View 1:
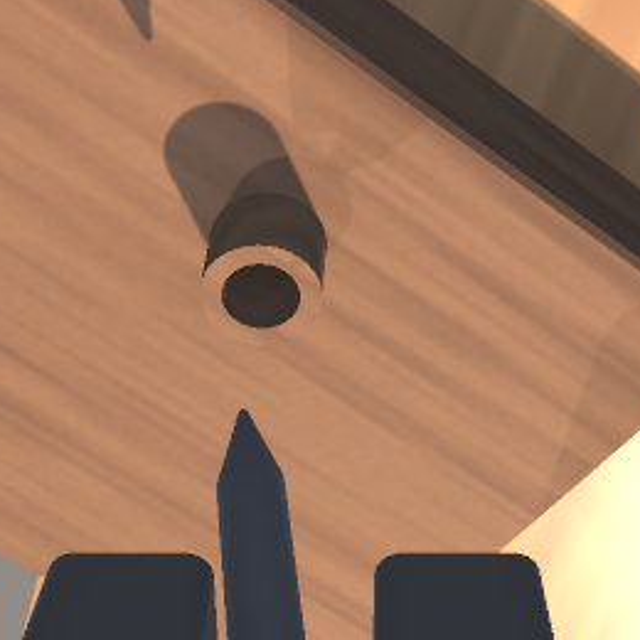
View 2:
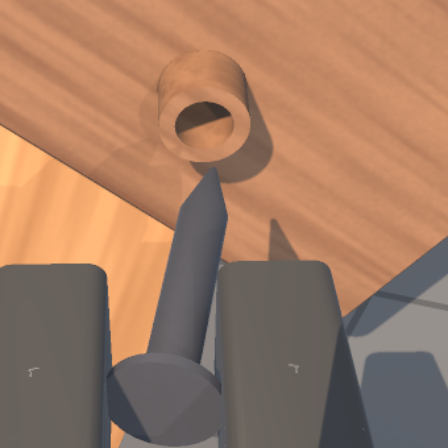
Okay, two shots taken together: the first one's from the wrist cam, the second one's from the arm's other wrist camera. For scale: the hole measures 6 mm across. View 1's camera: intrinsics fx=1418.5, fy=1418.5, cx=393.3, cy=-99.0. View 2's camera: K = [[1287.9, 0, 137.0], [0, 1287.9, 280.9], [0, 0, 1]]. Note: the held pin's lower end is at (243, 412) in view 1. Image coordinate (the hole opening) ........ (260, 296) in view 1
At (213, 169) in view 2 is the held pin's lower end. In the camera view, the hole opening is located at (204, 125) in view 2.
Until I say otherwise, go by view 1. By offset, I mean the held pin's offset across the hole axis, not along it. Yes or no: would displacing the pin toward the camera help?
Yes
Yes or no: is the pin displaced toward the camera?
No
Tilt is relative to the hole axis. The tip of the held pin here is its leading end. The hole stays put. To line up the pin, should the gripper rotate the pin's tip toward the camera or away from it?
Rotate the tip 2° toward the camera.
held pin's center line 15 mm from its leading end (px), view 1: (261, 590)
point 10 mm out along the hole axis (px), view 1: (248, 390)
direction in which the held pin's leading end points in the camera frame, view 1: [-0.17, -0.38, 0.91]
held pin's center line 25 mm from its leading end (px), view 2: (172, 362)
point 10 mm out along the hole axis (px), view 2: (208, 188)
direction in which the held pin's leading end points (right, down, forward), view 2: [0.17, -0.68, 0.71]
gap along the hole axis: 9.8 mm
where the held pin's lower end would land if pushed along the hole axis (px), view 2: (209, 108)
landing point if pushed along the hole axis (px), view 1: (256, 319)
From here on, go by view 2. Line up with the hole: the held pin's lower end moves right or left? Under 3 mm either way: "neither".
neither
